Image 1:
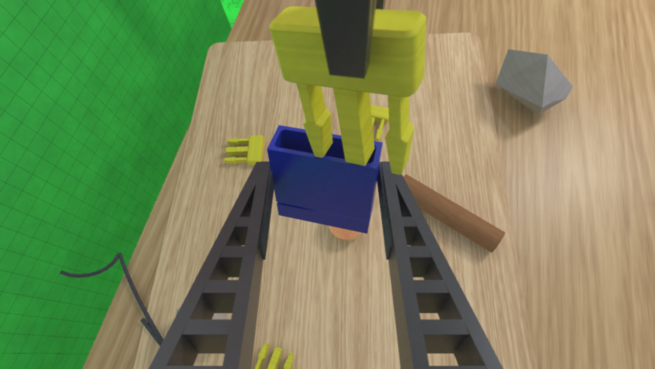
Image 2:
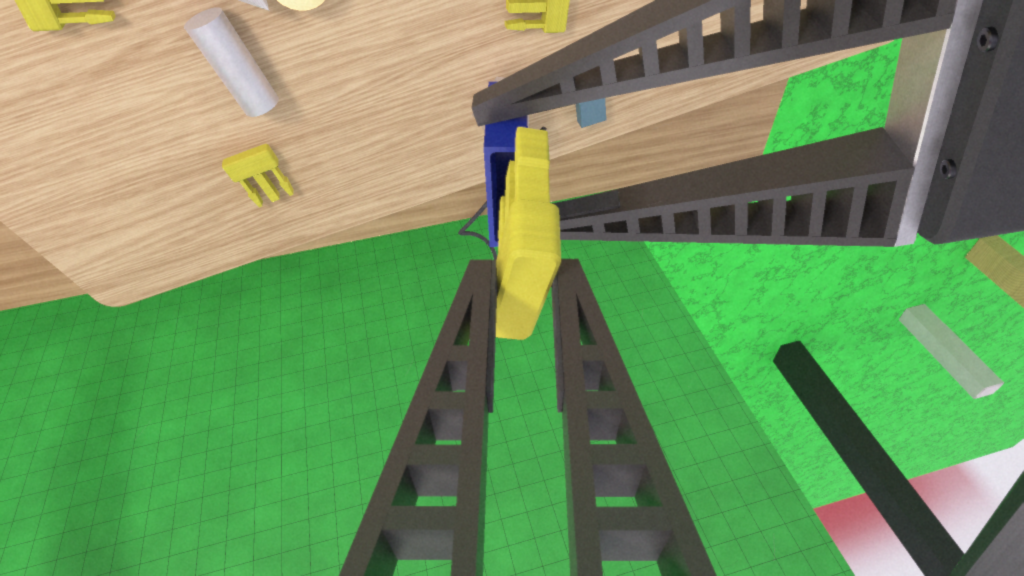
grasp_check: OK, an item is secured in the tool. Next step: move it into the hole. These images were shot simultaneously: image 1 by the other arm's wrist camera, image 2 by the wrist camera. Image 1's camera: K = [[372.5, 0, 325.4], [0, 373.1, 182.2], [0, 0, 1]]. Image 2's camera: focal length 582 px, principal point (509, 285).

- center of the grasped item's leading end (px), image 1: (360, 156)
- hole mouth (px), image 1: (325, 145)
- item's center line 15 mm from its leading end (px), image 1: (355, 115)
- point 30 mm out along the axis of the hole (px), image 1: (324, 58)
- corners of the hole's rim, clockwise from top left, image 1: (281, 128), (377, 144), (372, 164), (273, 146)
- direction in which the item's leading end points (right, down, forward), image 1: [0.16, 0.67, 0.72]
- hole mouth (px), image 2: (507, 200)
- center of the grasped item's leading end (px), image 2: (522, 169)
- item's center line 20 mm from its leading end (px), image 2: (521, 228)
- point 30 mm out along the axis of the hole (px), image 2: (505, 277)
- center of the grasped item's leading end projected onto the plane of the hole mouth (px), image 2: (522, 164)
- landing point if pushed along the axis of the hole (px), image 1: (359, 161)
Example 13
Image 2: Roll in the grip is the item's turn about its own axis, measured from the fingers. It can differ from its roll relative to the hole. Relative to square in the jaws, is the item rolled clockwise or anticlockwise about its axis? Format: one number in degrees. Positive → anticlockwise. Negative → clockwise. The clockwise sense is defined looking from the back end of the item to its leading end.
-11
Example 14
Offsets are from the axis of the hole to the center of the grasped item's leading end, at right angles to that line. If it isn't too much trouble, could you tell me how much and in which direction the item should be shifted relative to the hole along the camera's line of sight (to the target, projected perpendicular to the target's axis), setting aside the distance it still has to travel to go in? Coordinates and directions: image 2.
11.8 mm away from the camera
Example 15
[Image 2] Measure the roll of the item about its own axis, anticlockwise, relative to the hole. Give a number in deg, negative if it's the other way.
-11
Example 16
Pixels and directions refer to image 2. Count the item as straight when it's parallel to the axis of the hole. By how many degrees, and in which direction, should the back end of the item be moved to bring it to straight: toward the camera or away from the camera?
9°, toward the camera
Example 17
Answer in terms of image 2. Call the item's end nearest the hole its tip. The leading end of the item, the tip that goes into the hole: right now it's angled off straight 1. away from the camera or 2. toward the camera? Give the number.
2
